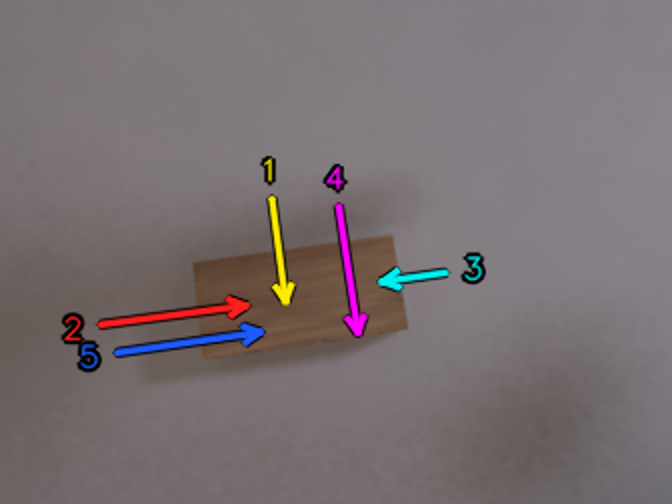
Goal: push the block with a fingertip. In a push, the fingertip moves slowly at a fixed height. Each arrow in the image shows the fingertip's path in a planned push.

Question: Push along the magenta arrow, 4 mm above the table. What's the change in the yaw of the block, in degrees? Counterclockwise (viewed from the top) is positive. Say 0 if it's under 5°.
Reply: -47
